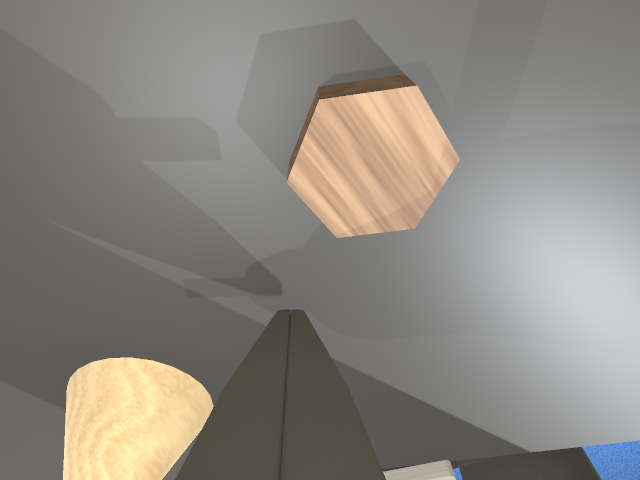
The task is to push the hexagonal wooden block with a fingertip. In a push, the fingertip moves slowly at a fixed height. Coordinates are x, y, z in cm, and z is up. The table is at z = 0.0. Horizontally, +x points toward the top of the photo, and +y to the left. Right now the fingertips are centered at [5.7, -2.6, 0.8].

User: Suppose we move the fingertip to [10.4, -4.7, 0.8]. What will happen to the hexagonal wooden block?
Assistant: It slides along with almost no turn.

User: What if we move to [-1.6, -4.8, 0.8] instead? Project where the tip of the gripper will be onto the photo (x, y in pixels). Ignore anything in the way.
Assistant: [339, 414]

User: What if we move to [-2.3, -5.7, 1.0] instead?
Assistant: [356, 425]
